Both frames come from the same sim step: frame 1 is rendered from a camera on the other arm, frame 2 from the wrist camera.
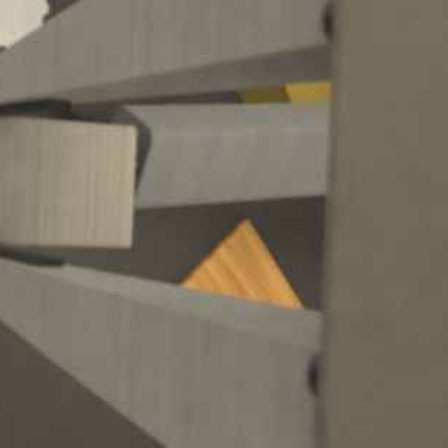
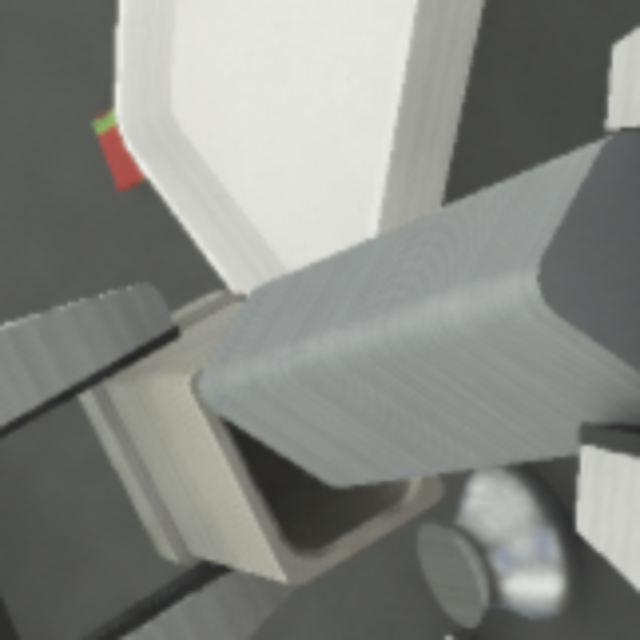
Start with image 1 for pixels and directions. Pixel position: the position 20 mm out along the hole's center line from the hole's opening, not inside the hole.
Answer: (176, 189)
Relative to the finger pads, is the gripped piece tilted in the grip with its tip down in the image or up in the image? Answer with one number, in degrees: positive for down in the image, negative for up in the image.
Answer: +10
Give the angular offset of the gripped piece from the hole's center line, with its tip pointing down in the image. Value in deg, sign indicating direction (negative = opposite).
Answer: +5
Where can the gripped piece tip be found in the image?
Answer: (123, 157)
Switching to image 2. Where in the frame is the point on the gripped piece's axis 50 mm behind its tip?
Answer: (477, 337)
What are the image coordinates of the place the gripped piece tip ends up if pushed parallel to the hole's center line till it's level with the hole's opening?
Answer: (294, 384)
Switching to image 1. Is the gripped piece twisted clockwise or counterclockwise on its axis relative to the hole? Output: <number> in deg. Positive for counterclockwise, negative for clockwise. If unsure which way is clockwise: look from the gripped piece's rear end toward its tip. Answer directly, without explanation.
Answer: +29
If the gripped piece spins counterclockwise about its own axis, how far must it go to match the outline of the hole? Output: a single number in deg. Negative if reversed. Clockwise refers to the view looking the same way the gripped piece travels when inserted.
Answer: -29
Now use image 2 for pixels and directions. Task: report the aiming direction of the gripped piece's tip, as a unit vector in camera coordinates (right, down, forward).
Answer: [-0.43, 0.16, 0.89]
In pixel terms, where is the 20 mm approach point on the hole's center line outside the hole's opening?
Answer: (381, 444)
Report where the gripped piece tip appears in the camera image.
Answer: (305, 385)
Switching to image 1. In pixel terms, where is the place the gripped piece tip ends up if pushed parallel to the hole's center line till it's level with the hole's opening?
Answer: (109, 156)
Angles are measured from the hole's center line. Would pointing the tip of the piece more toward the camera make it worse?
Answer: Yes
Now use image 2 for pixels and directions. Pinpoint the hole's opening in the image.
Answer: (319, 438)
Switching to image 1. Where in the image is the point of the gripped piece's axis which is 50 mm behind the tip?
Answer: (277, 150)
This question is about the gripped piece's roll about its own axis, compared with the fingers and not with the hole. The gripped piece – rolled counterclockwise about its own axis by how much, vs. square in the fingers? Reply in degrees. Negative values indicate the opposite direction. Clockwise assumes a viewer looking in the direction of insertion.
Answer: -29
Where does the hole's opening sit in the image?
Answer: (108, 185)
